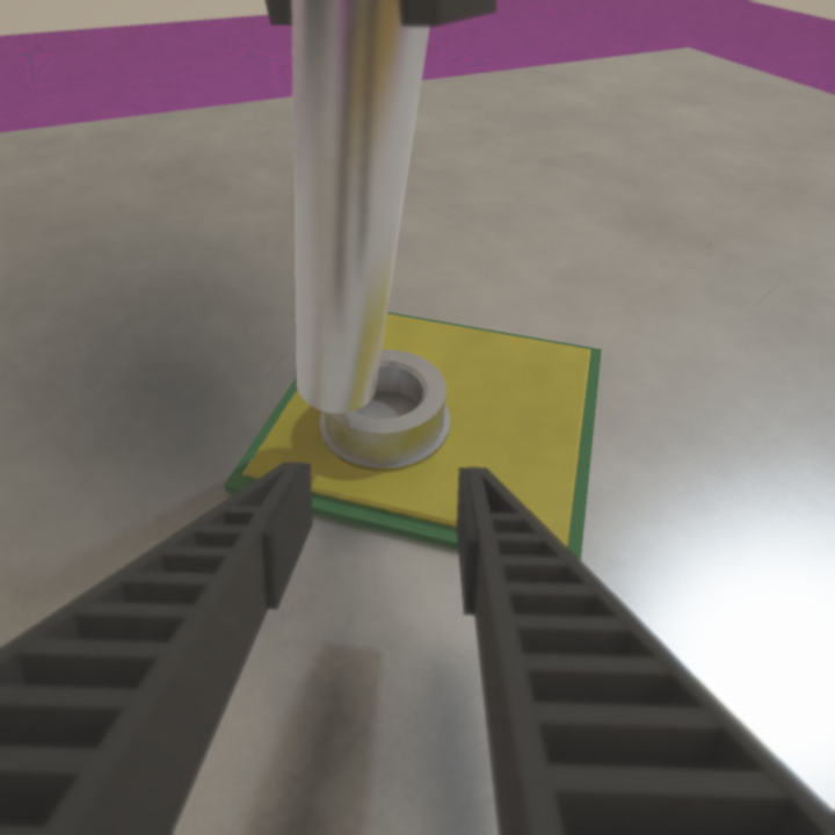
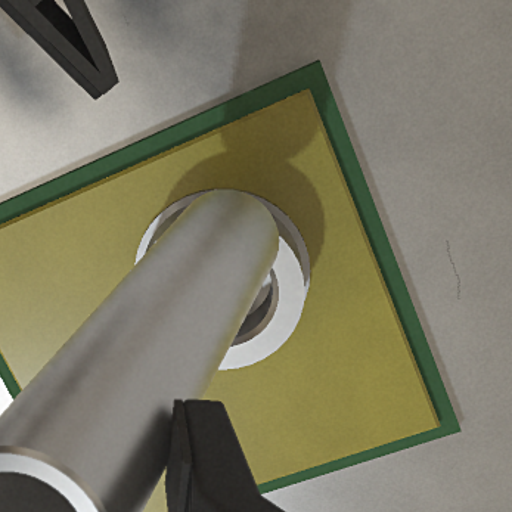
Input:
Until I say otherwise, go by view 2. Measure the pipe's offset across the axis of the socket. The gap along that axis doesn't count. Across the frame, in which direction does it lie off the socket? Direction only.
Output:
right
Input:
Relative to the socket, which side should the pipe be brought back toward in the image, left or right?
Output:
Left
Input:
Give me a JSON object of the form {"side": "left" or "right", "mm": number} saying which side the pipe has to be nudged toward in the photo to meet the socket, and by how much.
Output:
{"side": "left", "mm": 0.7}
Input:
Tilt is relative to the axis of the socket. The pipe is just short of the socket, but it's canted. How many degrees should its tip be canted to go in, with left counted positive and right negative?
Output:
+10.5°
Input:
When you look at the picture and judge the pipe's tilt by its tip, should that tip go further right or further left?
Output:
The tip should go further left.
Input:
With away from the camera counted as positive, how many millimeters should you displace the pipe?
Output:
18.5 mm
